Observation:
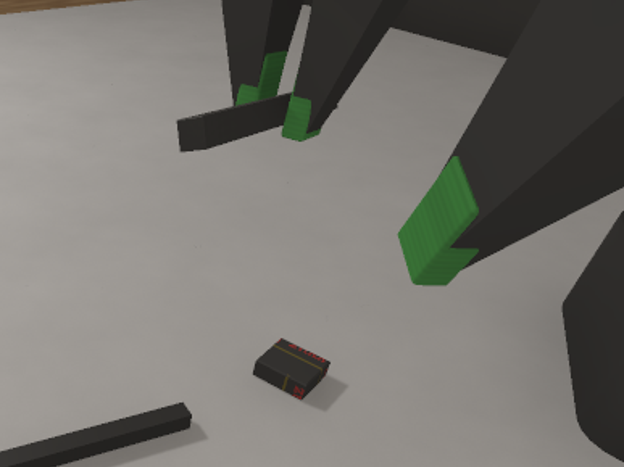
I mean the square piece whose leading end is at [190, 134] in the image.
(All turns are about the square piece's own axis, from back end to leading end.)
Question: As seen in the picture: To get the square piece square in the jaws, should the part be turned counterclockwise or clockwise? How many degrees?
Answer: clockwise, 19.9 deg
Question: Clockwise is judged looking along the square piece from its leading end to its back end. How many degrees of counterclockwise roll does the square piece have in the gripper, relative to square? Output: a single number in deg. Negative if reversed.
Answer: 19.9
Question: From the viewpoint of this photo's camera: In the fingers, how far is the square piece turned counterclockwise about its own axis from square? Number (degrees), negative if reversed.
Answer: 19.9
